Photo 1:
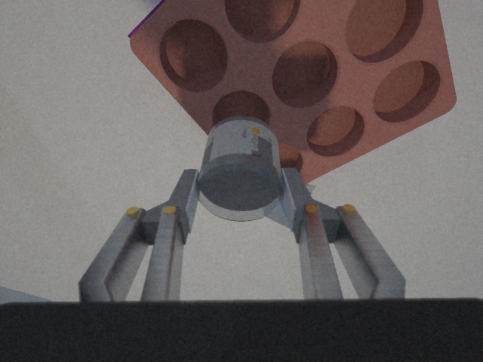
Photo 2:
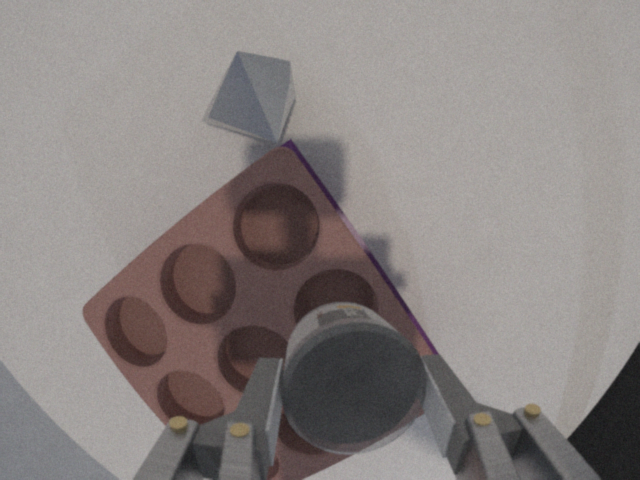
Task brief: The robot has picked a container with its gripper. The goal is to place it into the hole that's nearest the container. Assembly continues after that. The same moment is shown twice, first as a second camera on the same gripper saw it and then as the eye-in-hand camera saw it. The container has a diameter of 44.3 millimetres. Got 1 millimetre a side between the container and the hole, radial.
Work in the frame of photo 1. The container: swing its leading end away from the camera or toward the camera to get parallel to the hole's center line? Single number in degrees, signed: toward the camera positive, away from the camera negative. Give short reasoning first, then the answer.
If it were straight, the container would be seen about 31° from end-on
It's seen about 38° from end-on
Its rear end leans 38 - 31 = 7° away from the camera, so its leading end points toward the camera
Answer: -7
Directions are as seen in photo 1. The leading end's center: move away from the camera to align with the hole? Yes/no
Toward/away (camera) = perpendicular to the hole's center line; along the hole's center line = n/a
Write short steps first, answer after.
Photo 1: leading end at [242, 144], hole at [241, 120]
Photo 2: leading end at [340, 353], hole at [336, 311]
Let g be the gap along the axis, d the offset away from photo 1's camera, and s the offset to the right in photo 1
s ≈ 0.3 mm
In photo 1 it looks 14.9 mm out along the axis: 0.43 g + 0.9 d = 14.9
In photo 2 it looks 17.5 mm out along the axis: 0.29 g - 0.95 d - 0.14 s = 17.5
Solving: g = 44.7 mm, d = -4.8 mm
Answer: Yes
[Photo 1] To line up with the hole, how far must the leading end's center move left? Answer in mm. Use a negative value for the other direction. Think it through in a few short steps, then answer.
Leading end at [242, 144], hole at [241, 120]
Gap along the axis ≈ 44.8 mm
Pushed straight in, it lands at [241, 115]
Its miss has a component of 0.4 px right
Scale that way ≈ 1.28 px/mm
Offset = 0.4 / 1.28 = 0.3 mm
Answer: 0.3
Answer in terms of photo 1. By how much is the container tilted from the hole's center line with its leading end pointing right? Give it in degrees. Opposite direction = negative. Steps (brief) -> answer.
Leading end at [242, 144]
30 mm back along its center line: [240, 178]
If it were straight, that would be at [243, 173]
The difference has a component of 2.9 px left
At about 1.84 px/mm, that's 2.9 / 1.84 = 1.6 mm
Its rear end leans asin(1.6 / 30) = 3° that way, so its leading end points right
Answer: 3
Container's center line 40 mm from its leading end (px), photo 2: [354, 390]
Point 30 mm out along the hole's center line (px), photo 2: [339, 330]
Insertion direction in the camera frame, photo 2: [0.00, -0.09, 1.00]
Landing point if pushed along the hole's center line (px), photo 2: [335, 319]
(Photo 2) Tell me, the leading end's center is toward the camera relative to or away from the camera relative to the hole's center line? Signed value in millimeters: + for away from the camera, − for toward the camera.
4.5
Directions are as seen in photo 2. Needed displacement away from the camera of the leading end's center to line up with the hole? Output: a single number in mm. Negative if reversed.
-4.5
